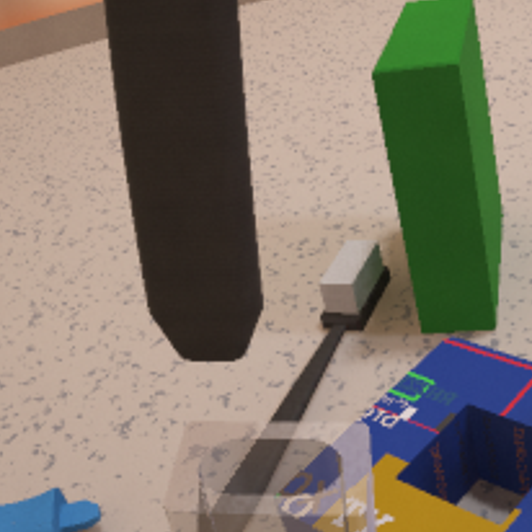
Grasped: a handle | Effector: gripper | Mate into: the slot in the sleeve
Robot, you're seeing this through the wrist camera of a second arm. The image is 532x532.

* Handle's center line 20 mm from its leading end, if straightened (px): x=170, y=95
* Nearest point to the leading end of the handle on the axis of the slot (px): x=259, y=407
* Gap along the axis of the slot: 6 mm
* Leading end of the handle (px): x=212, y=352
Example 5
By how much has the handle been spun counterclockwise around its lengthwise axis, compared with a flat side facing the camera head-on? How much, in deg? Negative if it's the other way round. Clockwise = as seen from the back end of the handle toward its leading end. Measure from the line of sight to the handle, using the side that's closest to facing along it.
-15
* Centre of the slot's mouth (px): x=269, y=465
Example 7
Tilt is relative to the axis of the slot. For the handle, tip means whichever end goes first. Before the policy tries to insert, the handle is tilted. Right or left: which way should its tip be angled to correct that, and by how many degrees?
Right, 2 degrees
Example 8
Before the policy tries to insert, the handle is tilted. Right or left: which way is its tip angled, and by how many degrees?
Left, 2 degrees
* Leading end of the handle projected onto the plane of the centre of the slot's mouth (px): x=223, y=409
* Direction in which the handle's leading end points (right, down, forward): [0.01, 0.90, 0.43]
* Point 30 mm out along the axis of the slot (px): x=211, y=55
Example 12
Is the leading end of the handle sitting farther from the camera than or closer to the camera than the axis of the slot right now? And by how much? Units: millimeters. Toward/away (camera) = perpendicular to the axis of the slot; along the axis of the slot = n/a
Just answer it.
Farther, 7 mm
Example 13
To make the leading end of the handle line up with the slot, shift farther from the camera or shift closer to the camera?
Closer
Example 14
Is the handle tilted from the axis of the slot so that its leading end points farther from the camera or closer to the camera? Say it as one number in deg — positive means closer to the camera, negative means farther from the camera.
3
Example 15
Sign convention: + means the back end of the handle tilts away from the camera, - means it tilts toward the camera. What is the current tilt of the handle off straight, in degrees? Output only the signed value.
+3
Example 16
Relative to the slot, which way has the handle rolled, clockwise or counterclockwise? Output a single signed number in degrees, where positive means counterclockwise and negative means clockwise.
1
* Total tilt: 3°
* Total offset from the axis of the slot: 7 mm
